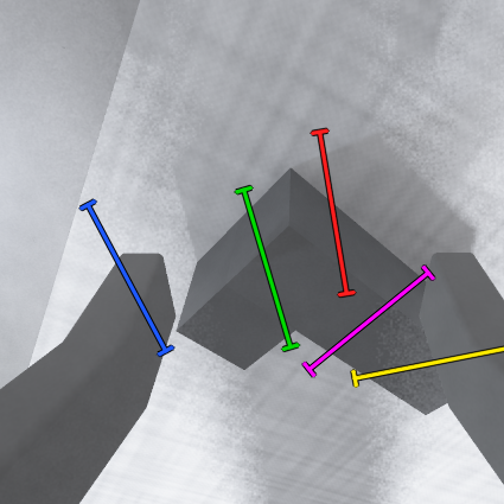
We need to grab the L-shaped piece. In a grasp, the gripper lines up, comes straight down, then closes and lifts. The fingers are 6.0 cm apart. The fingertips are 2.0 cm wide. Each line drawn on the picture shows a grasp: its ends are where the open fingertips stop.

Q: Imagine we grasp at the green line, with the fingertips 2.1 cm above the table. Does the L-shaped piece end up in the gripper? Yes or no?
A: Yes
